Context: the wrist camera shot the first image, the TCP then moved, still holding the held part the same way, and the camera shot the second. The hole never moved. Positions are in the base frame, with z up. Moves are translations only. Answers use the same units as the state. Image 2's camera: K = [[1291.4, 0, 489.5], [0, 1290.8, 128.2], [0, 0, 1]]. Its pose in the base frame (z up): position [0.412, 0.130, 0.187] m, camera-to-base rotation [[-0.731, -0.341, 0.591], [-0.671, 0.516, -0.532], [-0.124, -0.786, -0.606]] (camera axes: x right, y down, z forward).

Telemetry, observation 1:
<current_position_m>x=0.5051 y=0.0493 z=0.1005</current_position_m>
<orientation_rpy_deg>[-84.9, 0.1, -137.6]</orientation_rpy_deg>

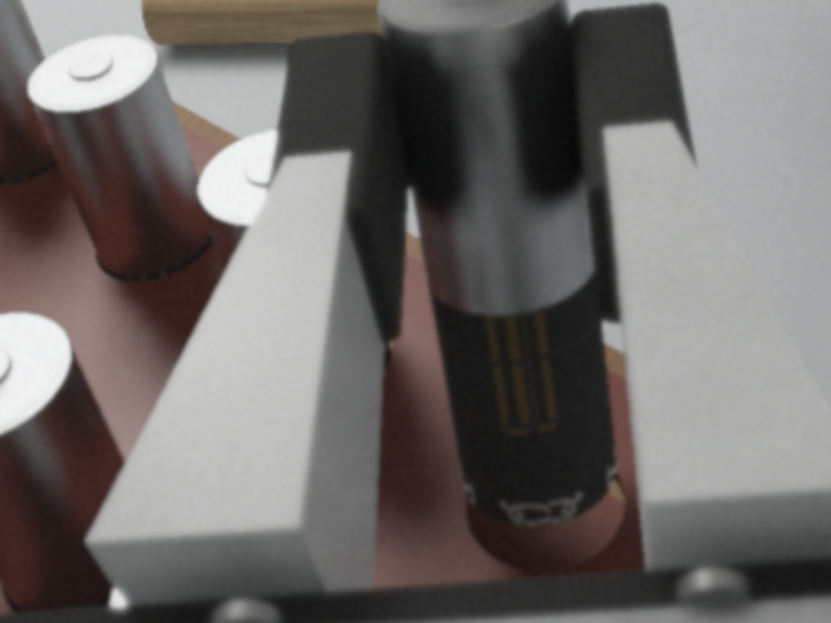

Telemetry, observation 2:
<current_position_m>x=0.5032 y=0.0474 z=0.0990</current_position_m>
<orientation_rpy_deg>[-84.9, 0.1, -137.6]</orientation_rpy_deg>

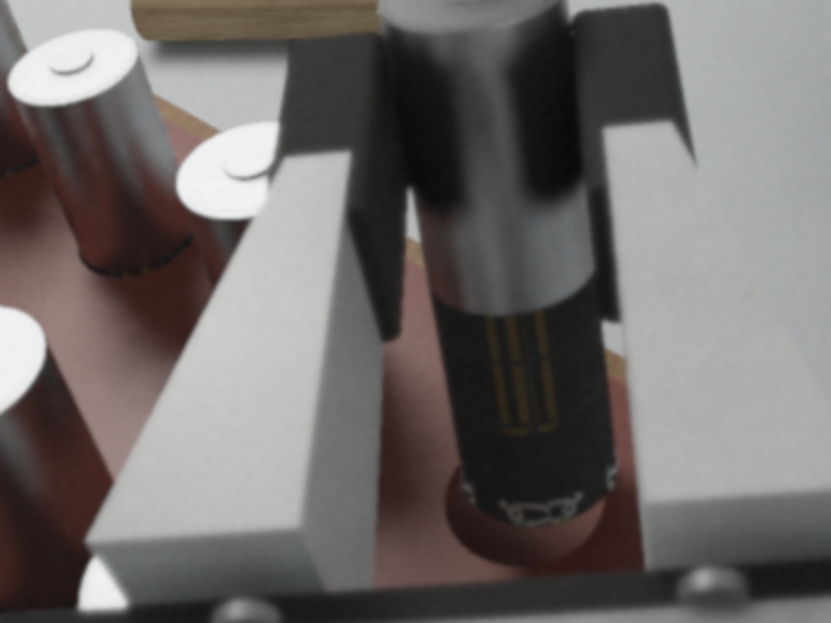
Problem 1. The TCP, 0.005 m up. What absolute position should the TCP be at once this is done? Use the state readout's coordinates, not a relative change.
x=0.5032 y=0.0474 z=0.1040
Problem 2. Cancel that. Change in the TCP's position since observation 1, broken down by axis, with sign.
x=-0.0019 y=-0.0019 z=-0.0015
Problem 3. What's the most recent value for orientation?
[-84.9, 0.1, -137.6]
